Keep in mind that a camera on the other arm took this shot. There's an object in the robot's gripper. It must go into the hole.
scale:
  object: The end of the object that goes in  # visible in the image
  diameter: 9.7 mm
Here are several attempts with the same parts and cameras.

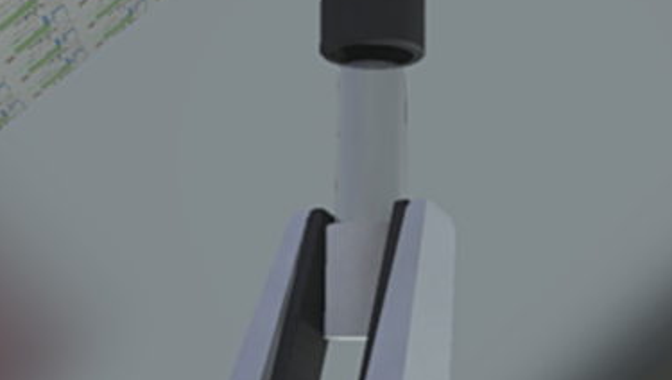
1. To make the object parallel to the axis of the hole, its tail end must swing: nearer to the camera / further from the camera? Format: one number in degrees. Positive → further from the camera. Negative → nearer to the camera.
0

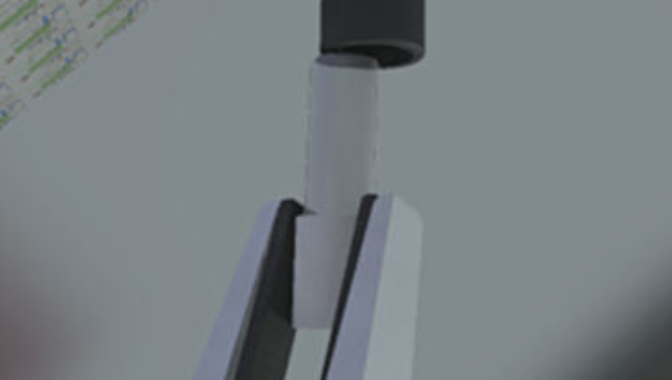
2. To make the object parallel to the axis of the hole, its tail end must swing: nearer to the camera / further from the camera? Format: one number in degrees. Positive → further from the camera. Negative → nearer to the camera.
-3

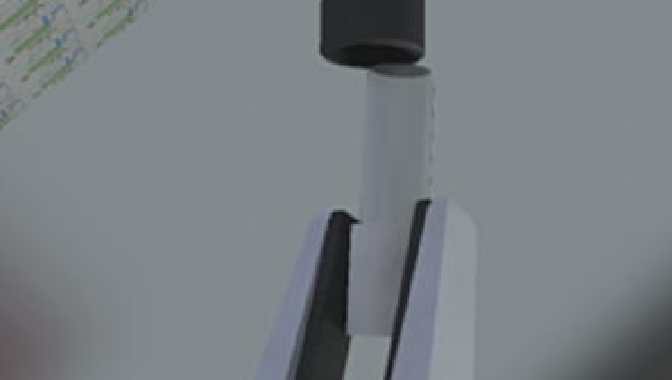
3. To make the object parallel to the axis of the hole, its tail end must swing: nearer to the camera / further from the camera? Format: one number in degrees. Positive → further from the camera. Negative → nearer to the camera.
-3

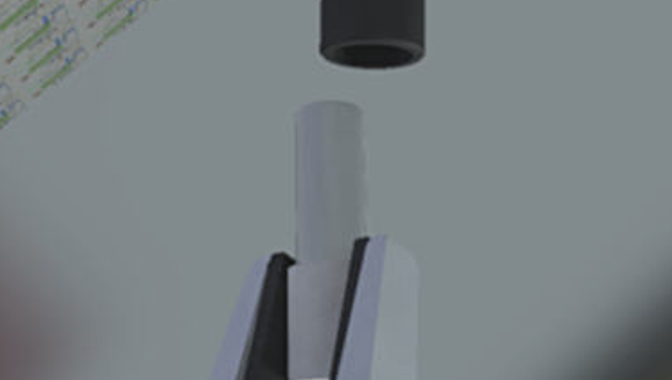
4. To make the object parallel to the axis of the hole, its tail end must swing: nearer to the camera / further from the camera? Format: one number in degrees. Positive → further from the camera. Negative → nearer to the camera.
5

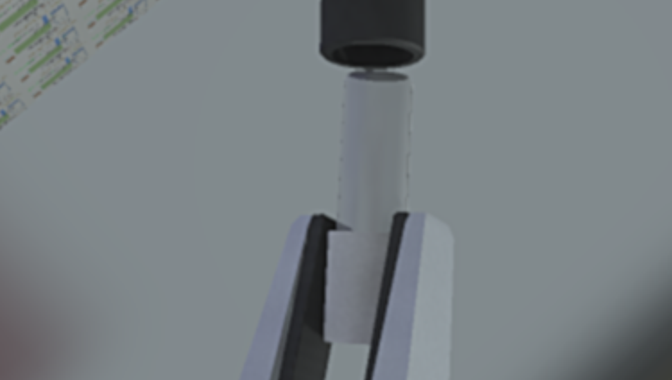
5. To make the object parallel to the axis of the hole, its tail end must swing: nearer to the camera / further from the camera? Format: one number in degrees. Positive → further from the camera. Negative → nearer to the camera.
-6

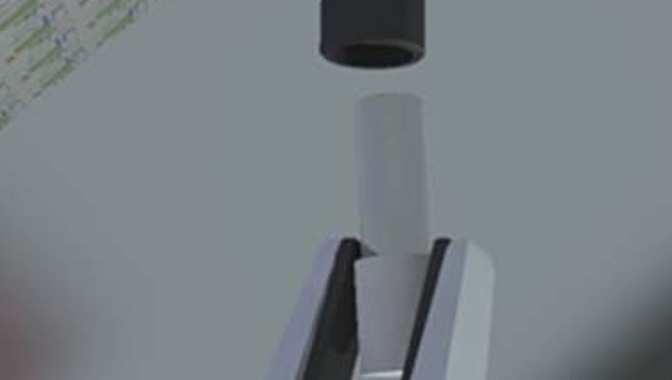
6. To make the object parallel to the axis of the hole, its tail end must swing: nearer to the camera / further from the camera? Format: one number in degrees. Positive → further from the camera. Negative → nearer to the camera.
3
